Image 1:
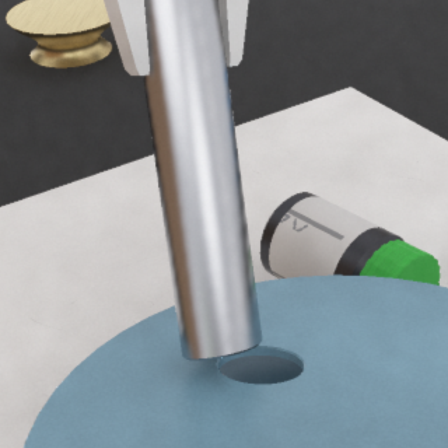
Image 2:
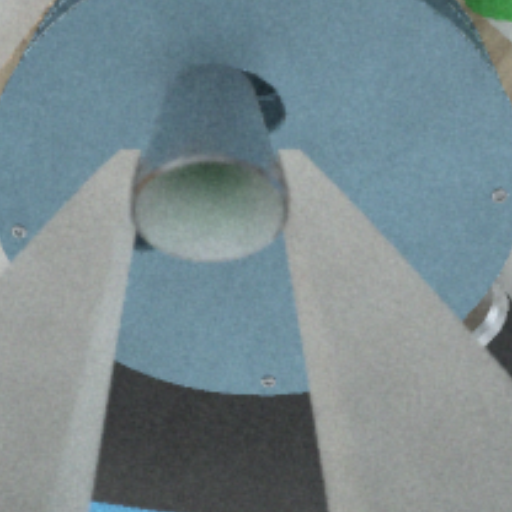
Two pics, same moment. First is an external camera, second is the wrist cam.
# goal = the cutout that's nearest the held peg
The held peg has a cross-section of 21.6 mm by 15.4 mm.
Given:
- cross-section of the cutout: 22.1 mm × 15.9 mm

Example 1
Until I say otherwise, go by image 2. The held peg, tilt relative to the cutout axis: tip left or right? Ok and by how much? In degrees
Left, 2 degrees
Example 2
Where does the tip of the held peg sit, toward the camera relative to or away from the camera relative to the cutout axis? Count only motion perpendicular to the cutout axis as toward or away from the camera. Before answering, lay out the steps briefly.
Image 2: tip at [209, 94], cutout at [244, 103]
Image 1: tip at [223, 349], cutout at [261, 364]
Let g be the gap along the axis, d the offset away from image 2's camera, and s the offset to the right in image 2
s ≈ -8.6 mm
In image 2 it looks -1.4 mm out along the axis: 0.5 g + 0.86 d + 0.03 s = -1.4
In image 1 it looks 4.0 mm out along the axis: 0.82 g - 0.53 d + 0.23 s = 4.0
Solving: g = 4.7 mm, d = -4.0 mm
Answer: Toward
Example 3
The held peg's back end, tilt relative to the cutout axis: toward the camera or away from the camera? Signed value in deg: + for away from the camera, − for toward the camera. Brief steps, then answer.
If it were straight, the held peg would be seen about 30° from end-on
It's seen about 10° from end-on
Its back end leans 30 - 10 = 20° toward the camera, so its tip points away from the camera
Answer: -20
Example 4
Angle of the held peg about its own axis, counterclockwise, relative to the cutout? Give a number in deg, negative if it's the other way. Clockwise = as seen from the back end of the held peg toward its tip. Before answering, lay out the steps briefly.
Across its tip, its midline runs from [167, 94] to [251, 94]
Matched to the cutout, that would run from [176, 68] to [241, 119]
So it's rolled about 39° counterclockwise
Answer: +39
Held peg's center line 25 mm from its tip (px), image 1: [210, 253]
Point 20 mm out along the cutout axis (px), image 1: [259, 297]
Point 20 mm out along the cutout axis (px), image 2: [240, 147]
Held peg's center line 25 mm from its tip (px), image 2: [209, 114]
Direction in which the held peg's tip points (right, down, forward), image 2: [0.01, -0.18, 0.98]
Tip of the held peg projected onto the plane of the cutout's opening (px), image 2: [210, 85]
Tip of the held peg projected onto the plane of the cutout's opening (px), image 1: [223, 365]
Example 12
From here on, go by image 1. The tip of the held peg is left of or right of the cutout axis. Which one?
Left
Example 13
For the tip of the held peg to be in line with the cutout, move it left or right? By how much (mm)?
Right, 9.5 mm
